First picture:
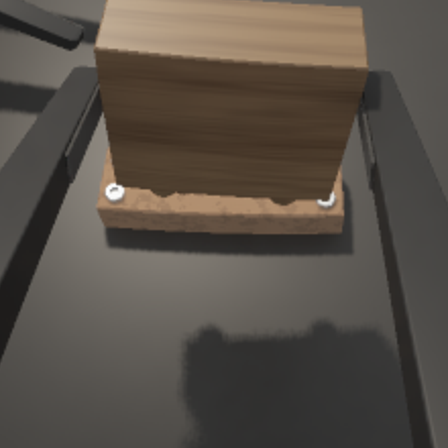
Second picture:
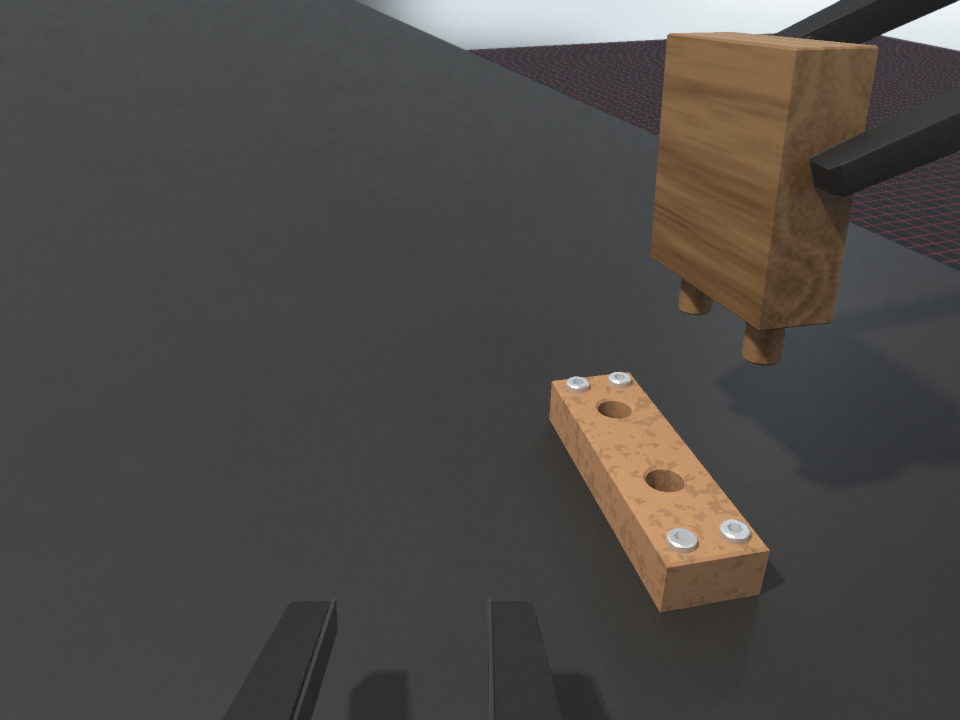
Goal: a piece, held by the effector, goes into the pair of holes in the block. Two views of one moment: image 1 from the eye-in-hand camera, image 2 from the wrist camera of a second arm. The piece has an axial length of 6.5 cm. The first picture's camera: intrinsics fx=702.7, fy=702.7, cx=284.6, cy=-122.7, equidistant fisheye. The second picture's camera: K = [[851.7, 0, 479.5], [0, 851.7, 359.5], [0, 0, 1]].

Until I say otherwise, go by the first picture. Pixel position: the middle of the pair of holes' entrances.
(235, 183)
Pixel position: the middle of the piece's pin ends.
(223, 189)
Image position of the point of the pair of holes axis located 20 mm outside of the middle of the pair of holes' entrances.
(231, 149)
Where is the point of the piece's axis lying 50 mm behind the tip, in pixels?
(230, 75)
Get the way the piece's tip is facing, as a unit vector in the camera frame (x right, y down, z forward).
[-0.10, 0.81, 0.58]
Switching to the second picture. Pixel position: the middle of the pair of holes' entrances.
(638, 440)
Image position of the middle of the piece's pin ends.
(725, 333)
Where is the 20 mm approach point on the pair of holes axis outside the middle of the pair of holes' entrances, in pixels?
(647, 370)
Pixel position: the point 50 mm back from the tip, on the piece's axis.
(751, 113)
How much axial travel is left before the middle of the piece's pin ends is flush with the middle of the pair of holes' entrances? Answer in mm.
28.6 mm
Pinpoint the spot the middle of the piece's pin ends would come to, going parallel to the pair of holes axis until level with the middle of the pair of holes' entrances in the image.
(707, 433)
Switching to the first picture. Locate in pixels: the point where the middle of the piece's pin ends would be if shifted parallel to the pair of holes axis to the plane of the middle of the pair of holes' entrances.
(229, 235)
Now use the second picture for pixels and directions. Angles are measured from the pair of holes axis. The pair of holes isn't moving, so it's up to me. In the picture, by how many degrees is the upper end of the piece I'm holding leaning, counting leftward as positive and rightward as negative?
2.7°
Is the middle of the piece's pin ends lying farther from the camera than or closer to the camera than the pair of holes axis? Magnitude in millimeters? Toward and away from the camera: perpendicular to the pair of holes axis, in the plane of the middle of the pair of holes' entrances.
farther, 8.3 mm
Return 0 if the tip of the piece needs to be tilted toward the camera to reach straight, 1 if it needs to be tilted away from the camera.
1
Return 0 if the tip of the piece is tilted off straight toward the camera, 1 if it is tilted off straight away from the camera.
0
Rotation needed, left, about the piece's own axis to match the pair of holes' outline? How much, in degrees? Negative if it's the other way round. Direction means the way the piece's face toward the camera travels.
0.0
